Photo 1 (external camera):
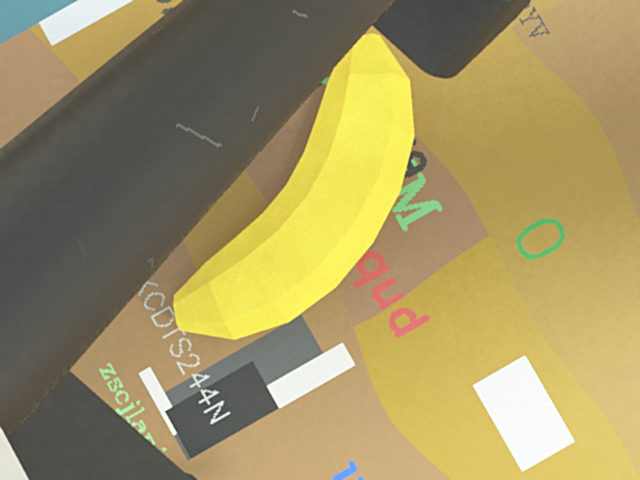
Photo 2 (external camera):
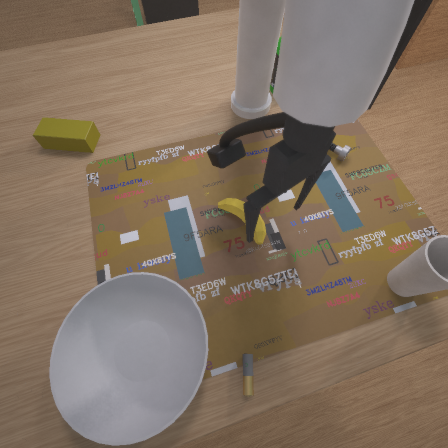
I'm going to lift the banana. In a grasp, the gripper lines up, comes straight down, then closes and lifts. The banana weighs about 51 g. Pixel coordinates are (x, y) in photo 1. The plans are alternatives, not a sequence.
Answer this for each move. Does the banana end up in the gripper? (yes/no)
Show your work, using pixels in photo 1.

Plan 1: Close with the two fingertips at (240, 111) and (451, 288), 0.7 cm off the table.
Way in: clear.
The fingers overlap it by 2.0 cm from their tips.
Width at the pads: 3.2 cm
Once gripped, the pads press on it about 10° from head-on.
Weight: about 51 g
Center of mass: (316, 204), 0.8 cm horizontally from the middle of where it's gripped
The pads can hold that.
Answer: yes

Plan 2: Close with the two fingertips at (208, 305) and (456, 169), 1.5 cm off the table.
Way in: a finger hits the banana at (210, 315).
Answer: no

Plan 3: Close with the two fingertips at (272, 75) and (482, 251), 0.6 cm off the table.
Way in: clear.
The fingers overlap it by 2.1 cm from their tips.
Width at the pads: 3.3 cm
Once gripped, the pads press on it about 15° from head-on.
Weight: about 51 g
Center of mass: (316, 204), 2.3 cm horizontally from the middle of where it's gripped
The pads can hold that.
Answer: yes

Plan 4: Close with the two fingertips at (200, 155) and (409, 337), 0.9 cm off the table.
Way in: clear.
The fingers overlap it by 1.8 cm from their tips.
Width at the pads: 3.1 cm
Once gripped, the pads press on it head-on.
Weight: about 51 g
Center of mass: (316, 204), 1.4 cm horizontally from the middle of where it's gripped
The pads can hold that.
Answer: yes

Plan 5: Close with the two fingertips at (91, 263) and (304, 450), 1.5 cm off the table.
Way in: clear.
Between the pads: nothing. They close 0.5 cm to the side of it.
Answer: no
